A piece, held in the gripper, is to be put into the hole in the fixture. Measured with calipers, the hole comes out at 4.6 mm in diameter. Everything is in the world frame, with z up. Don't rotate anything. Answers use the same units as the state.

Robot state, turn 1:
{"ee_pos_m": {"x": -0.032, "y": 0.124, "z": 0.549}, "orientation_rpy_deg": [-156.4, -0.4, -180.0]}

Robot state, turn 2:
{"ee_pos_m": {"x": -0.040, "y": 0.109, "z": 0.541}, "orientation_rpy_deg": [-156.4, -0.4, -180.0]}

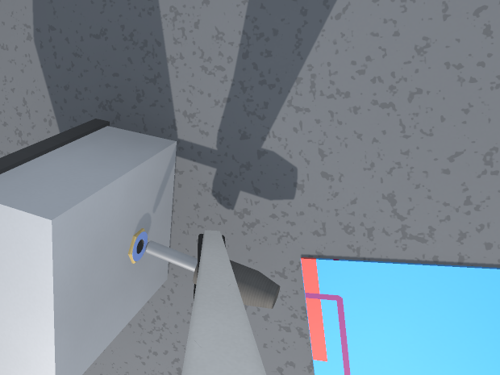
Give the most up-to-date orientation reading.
[-156.4, -0.4, -180.0]
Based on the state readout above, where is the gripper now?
{"x": -0.040, "y": 0.109, "z": 0.541}
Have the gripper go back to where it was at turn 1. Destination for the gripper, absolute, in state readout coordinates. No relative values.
{"x": -0.032, "y": 0.124, "z": 0.549}
